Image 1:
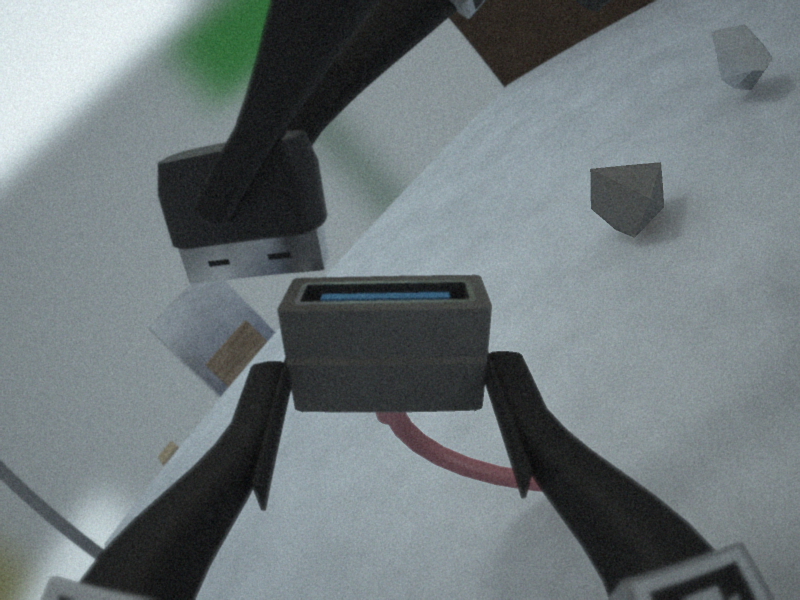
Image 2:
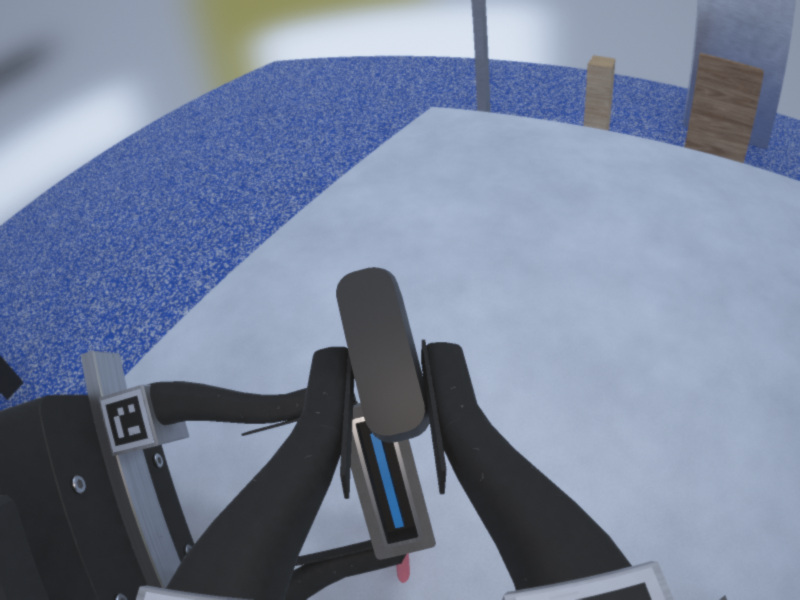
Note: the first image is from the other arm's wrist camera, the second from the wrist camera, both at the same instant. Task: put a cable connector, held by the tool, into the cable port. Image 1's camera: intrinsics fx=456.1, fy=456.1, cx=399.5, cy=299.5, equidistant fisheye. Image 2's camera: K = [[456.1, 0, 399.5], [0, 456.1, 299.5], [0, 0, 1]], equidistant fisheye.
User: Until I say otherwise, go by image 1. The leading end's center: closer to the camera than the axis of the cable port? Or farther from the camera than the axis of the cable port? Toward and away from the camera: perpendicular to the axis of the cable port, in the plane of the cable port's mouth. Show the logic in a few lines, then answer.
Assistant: Image 1: leading end at (257, 270), cable port at (384, 291)
Image 2: leading end at (394, 362), cable port at (387, 482)
Let g be the gap along the axis, d the offset away from image 1's camera, and s the offset to the right in image 1
s ≈ -24.3 mm
In image 1 it looks 5.6 mm out along the axis: 0.9 g + 0.42 d + 0.07 s = 5.6
In image 2 it looks -0.3 mm across the axis (right is positive): 0.86 d + 0.5 s = -0.3
Solving: g = 1.7 mm, d = 13.8 mm
So: Farther
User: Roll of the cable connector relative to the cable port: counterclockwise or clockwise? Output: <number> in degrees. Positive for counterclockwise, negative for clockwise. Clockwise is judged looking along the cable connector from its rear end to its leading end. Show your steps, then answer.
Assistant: Across its leading end, its midline runs from (195, 277) to (327, 263)
Matched to the cable port, that would run from (195, 277) to (327, 263)
So it's rolled about 0°
So: 0
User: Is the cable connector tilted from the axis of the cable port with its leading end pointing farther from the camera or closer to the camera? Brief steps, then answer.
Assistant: If it were straight, the cable connector would be seen about 69° from end-on
It's seen about 66° from end-on
Its rear end leans 69 - 66 = 3° closer to the camera, so its leading end points farther from the camera
So: Farther
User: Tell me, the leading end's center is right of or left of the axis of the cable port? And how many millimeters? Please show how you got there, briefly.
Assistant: Leading end at (257, 270), cable port at (384, 291)
Gap along the axis ≈ 1.5 mm
Pushed straight in, it lands at (258, 276)
Its miss has a component of 123.8 px left
Scale that way ≈ 5.09 px/mm
Offset = 123.8 / 5.09 = 24.3 mm
So: Left, 24.3 mm
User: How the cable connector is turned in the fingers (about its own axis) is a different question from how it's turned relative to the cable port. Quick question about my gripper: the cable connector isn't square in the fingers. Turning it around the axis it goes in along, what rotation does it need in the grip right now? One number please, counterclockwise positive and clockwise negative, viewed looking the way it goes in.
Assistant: -11°
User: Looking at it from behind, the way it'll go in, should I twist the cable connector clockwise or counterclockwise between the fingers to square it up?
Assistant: clockwise
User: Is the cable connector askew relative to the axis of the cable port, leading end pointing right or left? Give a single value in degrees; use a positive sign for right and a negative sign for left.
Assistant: 5
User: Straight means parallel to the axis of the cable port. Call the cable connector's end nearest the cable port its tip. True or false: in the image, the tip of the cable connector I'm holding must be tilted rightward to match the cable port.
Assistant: False
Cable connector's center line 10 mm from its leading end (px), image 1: (246, 225)
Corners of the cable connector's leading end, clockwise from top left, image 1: (201, 269), (329, 255), (324, 270), (189, 284)
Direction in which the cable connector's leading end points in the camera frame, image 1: [0.10, 0.85, 0.51]
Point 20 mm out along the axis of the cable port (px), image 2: (385, 505)
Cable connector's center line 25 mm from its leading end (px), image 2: (380, 350)
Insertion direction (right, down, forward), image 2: [-0.01, 0.17, 0.99]
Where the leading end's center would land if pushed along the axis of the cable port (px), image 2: (394, 363)
